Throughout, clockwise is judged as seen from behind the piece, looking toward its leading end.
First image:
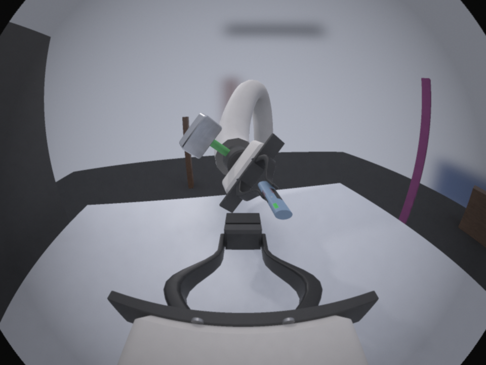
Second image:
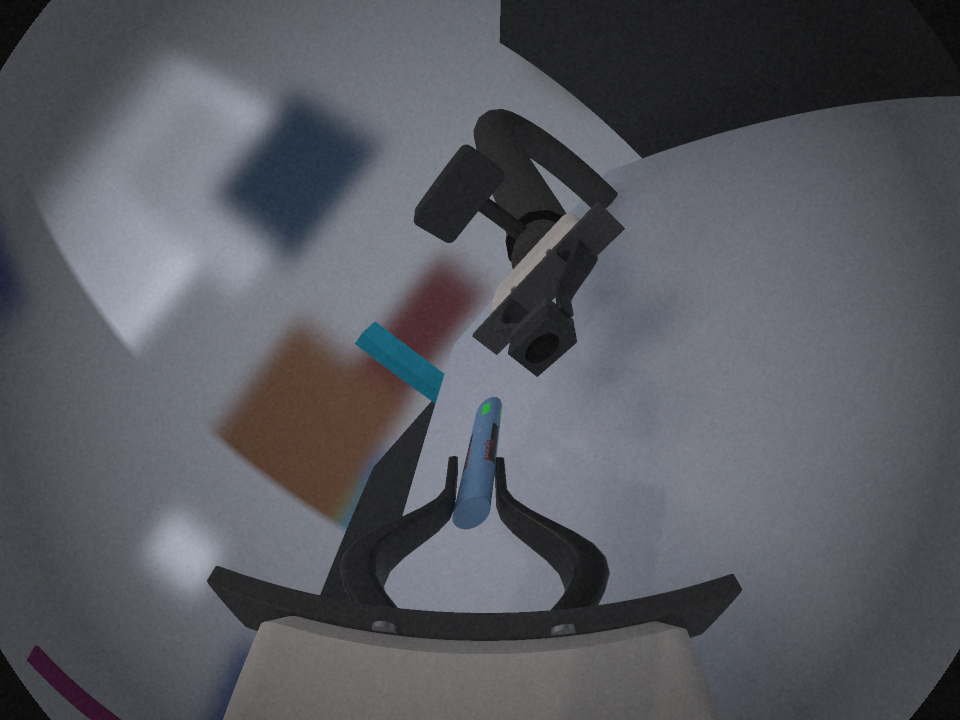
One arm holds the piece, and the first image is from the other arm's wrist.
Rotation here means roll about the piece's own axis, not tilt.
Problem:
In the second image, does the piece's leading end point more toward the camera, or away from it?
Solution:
Away

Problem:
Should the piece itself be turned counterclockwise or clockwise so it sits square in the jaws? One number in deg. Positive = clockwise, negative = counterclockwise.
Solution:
-26
